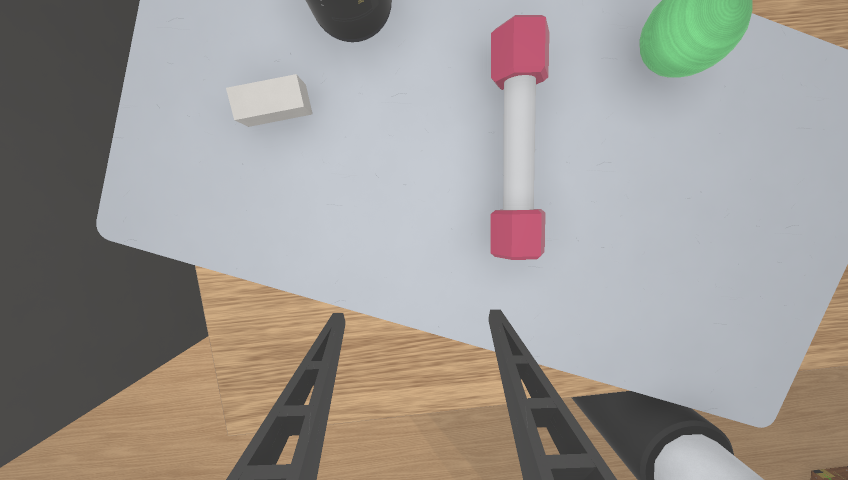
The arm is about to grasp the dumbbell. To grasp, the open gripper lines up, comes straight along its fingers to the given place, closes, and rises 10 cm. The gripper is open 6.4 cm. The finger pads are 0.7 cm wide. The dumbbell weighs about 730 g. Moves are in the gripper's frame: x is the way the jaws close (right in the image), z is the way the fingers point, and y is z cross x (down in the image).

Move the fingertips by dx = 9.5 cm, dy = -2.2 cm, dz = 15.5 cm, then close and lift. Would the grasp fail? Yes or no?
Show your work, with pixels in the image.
Open fingertips: (491, 144) and (568, 143)
Their height above the table: 1.5 cm
Way in: clear.
The fingers overlap it by 2.1 cm from their tips.
Width at the pads: 2.3 cm
Once gripped, the pads press on it head-on.
Weight: about 730 g
Center of mass: (518, 147)
The pads can hold that.
Answer: No

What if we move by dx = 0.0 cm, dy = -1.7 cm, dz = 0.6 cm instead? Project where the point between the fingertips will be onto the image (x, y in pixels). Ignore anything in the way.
(416, 277)

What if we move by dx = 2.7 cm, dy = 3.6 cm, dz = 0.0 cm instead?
(470, 360)

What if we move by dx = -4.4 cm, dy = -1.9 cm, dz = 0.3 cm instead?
(309, 283)

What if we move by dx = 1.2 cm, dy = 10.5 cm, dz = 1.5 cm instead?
(436, 397)
